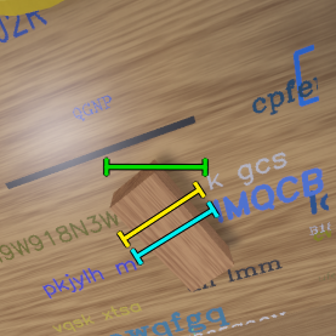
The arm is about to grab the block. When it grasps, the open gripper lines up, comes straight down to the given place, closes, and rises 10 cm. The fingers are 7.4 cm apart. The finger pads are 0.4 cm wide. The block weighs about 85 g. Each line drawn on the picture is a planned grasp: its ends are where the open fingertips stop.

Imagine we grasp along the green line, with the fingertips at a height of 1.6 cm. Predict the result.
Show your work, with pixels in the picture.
Open fingertips: (106, 166) and (205, 167)
Way in: clear.
The fingers overlap it by 1.5 cm from their tips.
They only catch its edge, so the first finger pushes it aside.
Answer: A finger catches its edge, and pushes it aside.
